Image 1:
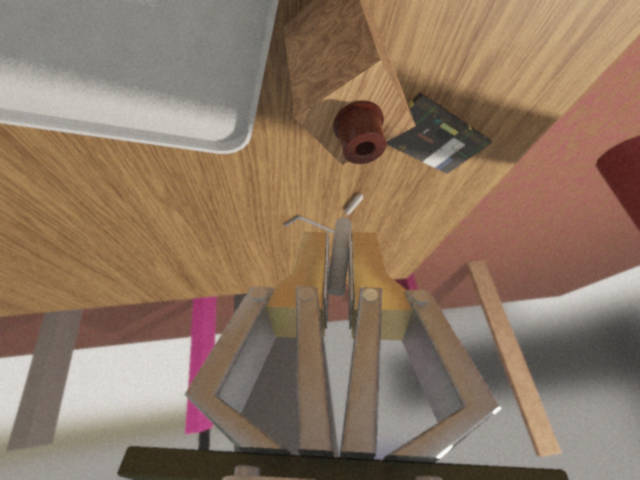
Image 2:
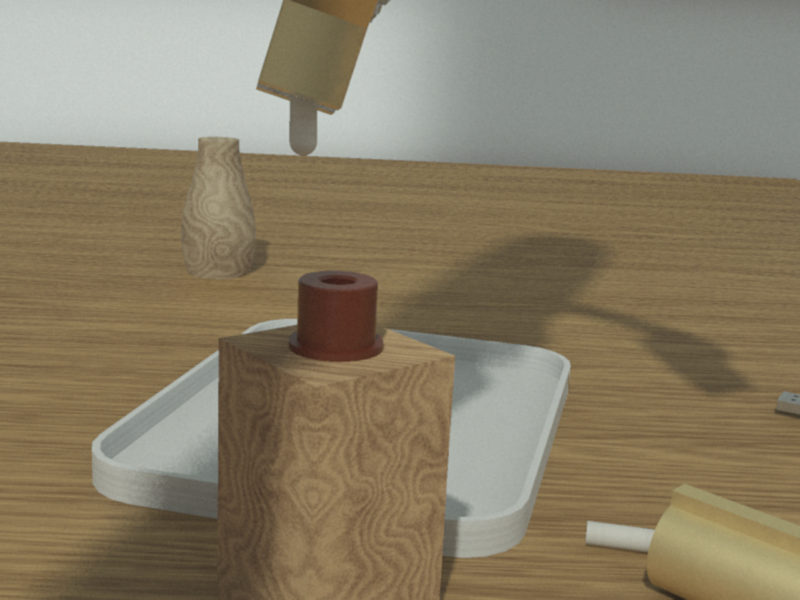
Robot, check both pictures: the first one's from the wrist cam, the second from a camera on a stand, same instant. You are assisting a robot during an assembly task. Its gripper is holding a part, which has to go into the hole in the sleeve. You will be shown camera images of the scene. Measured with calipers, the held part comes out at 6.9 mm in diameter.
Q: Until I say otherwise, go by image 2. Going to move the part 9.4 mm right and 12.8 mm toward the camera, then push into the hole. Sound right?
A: Not yet. Tilt the part's tail end 15° toward the camera, pivoting on its tip. Then make that move, and slide it straight in.
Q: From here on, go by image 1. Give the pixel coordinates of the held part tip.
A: (344, 218)
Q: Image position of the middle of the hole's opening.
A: (365, 149)
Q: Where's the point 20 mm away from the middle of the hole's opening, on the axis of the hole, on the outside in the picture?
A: (374, 186)
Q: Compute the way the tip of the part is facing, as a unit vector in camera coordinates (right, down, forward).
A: [0.13, -0.89, 0.44]
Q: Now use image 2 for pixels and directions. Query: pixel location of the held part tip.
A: (303, 155)
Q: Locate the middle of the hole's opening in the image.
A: (338, 279)
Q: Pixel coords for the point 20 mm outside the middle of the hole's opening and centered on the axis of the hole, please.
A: (341, 197)
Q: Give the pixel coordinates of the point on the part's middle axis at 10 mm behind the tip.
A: (303, 114)
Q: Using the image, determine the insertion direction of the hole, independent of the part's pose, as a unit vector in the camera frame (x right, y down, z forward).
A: [-0.05, 0.96, 0.26]
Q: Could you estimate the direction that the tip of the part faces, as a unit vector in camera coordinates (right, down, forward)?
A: [-0.01, 1.00, 0.01]
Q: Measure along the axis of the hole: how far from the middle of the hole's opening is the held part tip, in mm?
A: 27.8 mm
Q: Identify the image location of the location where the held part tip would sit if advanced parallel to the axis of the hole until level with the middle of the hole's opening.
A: (300, 266)
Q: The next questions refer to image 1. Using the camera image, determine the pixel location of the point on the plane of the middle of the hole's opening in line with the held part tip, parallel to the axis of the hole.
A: (334, 166)
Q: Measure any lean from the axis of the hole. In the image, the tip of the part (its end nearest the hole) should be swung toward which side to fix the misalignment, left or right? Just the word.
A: left
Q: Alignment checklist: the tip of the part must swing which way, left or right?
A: left
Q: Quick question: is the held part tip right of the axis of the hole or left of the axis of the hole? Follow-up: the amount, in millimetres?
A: Left, 14.8 mm
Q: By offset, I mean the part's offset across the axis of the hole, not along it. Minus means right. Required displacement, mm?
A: -14.8 mm
